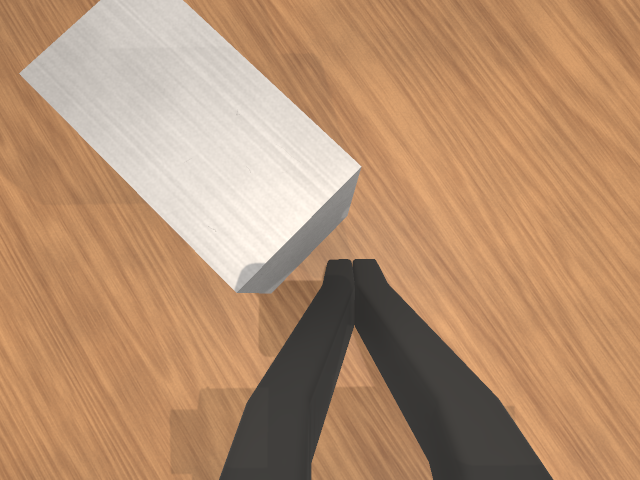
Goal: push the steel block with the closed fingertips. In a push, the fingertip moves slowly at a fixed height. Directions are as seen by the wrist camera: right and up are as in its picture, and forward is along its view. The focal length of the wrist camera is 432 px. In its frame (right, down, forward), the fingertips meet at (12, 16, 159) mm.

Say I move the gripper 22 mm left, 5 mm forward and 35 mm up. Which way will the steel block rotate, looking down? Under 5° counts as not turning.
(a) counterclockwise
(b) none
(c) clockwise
a

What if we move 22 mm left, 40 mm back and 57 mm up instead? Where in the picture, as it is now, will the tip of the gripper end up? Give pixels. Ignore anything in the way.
(283, 88)

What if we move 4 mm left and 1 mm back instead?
(340, 282)

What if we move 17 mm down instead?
(351, 327)
